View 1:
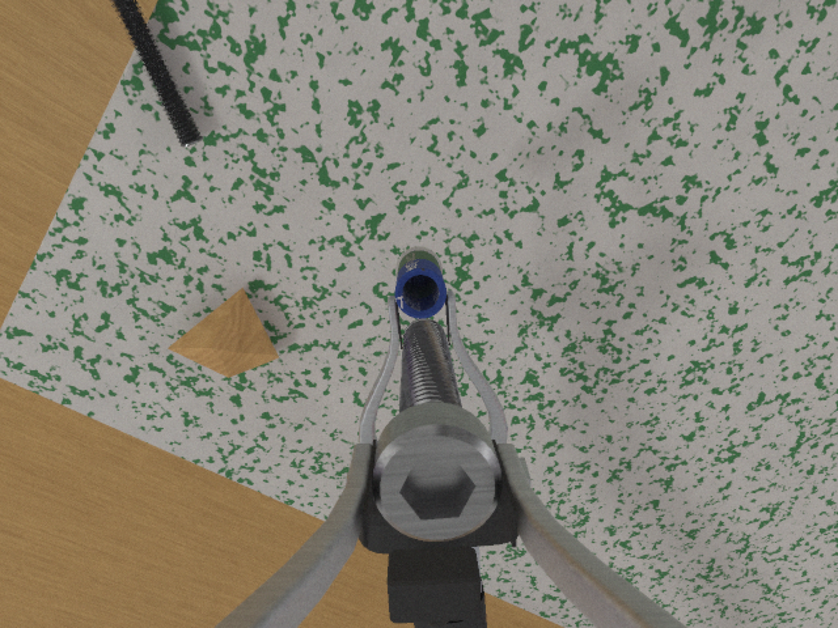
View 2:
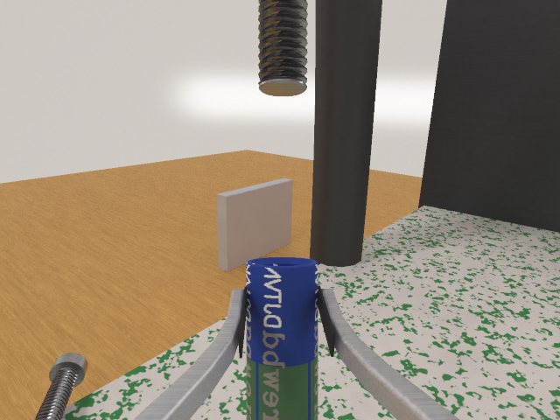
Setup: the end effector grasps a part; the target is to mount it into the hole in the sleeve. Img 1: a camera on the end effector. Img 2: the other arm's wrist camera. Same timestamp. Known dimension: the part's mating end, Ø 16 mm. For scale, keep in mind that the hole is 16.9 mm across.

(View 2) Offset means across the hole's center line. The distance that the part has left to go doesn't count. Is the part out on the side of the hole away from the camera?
No
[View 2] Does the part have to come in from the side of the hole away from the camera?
No
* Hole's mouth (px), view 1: [420, 293]
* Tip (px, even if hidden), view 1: [424, 338]
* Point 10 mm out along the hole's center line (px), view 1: [421, 298]
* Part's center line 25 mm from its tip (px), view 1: [426, 360]
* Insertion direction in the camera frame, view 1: [-0.01, -0.24, 0.97]
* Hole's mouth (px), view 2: [282, 261]
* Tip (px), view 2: [282, 90]
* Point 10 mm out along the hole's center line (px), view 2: [282, 231]
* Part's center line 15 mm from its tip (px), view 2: [282, 43]
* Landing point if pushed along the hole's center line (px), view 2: [282, 263]
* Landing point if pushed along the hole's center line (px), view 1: [421, 305]
